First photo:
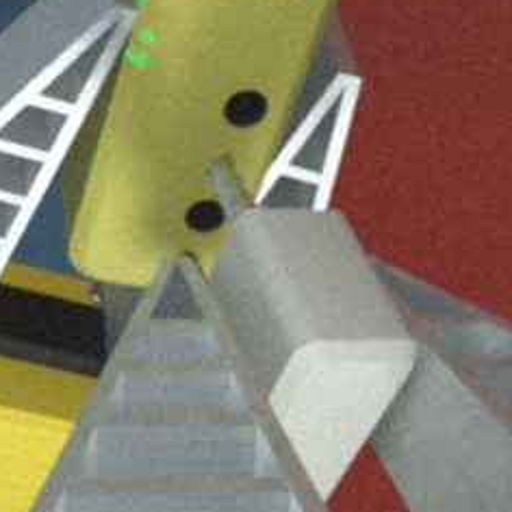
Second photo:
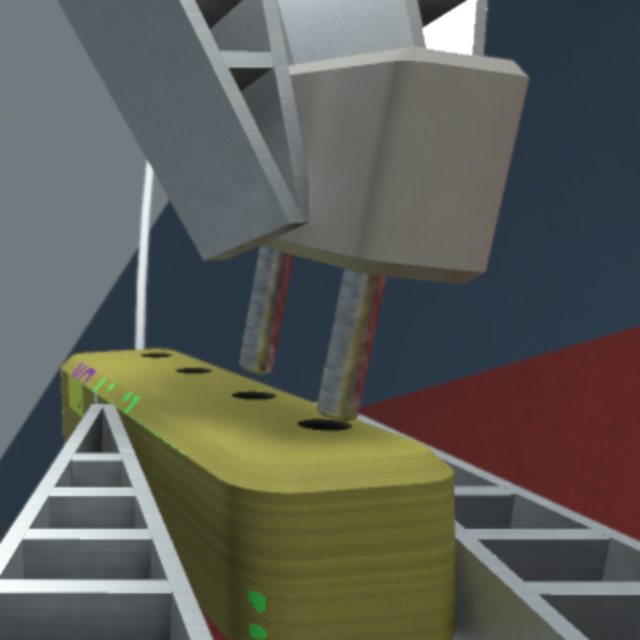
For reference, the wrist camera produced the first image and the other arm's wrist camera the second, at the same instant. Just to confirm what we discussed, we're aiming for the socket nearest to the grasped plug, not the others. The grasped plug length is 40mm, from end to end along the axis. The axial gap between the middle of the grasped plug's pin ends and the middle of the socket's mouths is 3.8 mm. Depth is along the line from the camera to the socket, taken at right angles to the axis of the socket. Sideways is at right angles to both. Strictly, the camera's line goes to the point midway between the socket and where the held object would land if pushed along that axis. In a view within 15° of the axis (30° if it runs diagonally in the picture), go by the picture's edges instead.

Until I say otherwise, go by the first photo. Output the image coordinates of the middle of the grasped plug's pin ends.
[200, 212]
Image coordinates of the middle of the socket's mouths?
[225, 164]
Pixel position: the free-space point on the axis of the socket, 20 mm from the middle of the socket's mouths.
[257, 251]
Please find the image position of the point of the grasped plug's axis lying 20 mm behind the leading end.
[246, 321]
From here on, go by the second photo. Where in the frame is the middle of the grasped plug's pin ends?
[292, 391]
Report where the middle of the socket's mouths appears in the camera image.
[286, 408]
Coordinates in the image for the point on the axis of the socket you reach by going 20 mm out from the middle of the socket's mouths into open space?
[282, 262]
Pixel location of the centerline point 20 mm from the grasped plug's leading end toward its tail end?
[321, 236]
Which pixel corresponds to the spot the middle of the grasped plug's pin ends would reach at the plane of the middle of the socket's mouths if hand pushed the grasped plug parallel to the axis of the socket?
[292, 420]
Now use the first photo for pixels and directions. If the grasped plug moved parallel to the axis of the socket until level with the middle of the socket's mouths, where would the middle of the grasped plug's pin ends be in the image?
[195, 197]
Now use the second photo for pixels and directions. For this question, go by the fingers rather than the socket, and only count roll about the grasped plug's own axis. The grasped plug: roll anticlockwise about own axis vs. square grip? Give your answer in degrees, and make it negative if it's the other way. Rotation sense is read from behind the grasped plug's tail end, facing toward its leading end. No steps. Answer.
-10
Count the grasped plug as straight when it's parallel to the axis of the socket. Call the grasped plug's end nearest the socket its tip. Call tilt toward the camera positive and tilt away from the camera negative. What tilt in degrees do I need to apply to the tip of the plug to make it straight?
+2°
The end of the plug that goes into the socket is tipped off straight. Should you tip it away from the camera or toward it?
toward
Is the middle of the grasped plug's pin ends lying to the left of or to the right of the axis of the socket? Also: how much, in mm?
Right, 1 mm
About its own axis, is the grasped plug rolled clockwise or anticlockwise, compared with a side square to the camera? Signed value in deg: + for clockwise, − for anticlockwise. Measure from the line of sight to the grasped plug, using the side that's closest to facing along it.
-33
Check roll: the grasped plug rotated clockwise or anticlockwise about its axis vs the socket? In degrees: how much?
Anticlockwise, 2 degrees
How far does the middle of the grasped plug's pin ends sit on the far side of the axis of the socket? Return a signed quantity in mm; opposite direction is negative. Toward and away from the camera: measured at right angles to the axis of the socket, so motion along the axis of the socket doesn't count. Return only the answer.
-7
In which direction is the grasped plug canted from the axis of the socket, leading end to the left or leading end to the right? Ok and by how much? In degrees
Left, 11 degrees
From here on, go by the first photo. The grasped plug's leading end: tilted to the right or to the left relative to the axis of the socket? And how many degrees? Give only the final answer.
Left, 4 degrees
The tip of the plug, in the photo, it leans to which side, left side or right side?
left
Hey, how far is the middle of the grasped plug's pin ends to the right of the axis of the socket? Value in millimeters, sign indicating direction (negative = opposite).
-6
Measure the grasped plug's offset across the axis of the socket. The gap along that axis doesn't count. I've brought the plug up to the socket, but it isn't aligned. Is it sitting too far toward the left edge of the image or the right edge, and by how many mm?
The left edge, 6 mm
